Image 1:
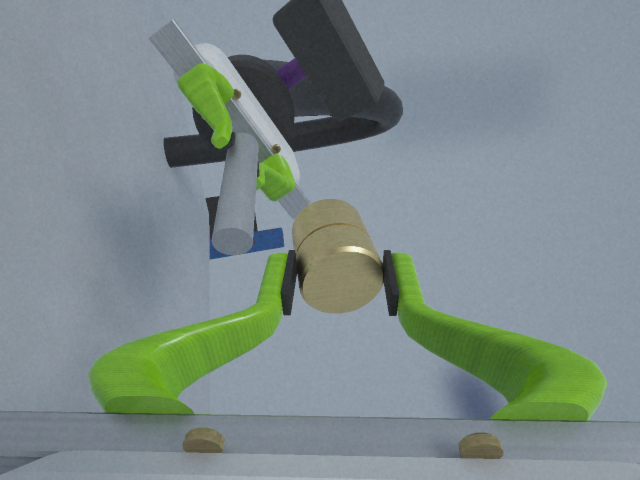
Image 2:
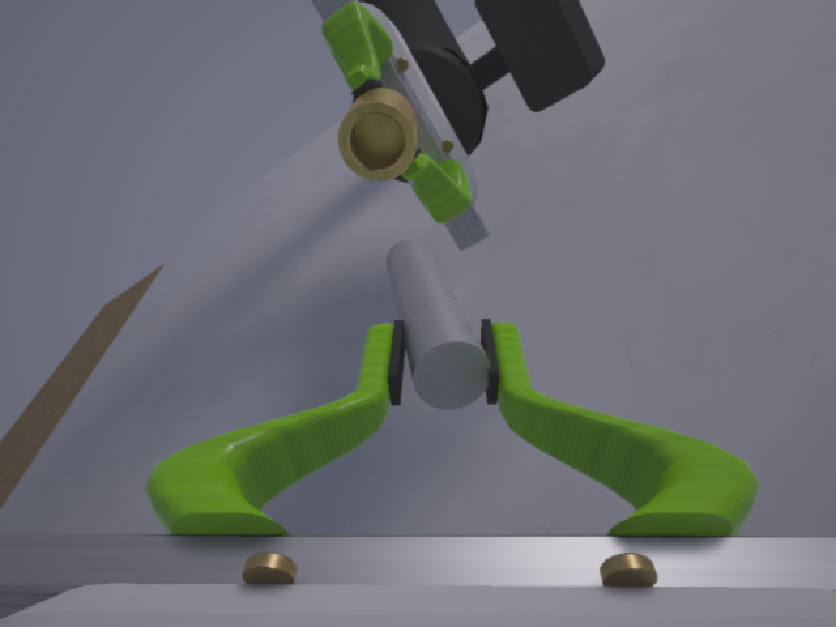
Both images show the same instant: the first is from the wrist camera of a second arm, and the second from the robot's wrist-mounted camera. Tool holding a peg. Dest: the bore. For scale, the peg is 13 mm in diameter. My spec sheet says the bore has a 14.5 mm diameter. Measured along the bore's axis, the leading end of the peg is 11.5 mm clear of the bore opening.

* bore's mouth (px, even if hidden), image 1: x=327, y=229
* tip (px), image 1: x=232, y=242
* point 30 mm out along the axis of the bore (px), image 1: x=314, y=185
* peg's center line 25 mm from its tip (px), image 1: x=238, y=193
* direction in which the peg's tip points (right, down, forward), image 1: [0.10, 0.69, -0.71]
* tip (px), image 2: x=409, y=261
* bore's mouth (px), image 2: x=376, y=143
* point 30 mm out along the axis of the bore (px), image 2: x=366, y=177
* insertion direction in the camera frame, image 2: [-0.01, -0.53, 0.85]
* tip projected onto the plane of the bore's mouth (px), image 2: x=409, y=243
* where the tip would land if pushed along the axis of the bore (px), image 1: x=230, y=264
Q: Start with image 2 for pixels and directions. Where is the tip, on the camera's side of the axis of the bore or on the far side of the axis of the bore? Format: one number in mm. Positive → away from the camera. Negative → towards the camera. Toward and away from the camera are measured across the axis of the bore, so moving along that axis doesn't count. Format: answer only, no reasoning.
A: 27.9
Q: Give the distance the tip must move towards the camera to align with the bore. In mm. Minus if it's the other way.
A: 27.9
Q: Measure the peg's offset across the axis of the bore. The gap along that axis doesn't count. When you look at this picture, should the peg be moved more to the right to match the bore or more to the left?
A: left
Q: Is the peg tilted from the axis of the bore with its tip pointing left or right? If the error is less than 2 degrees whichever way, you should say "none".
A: left
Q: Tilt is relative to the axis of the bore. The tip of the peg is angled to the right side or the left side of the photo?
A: It is angled to the left side.
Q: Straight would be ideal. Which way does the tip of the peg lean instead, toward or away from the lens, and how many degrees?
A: Away from the lens, 10°
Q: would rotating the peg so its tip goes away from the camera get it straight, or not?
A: no
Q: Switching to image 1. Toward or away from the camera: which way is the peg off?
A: Away from the camera
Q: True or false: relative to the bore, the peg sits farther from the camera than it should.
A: True
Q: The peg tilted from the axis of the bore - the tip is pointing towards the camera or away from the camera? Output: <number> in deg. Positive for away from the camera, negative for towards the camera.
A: 12
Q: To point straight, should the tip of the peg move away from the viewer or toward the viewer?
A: toward
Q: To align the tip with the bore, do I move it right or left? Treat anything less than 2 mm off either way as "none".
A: right
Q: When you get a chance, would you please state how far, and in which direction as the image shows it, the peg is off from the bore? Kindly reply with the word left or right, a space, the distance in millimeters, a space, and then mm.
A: left 29.2 mm
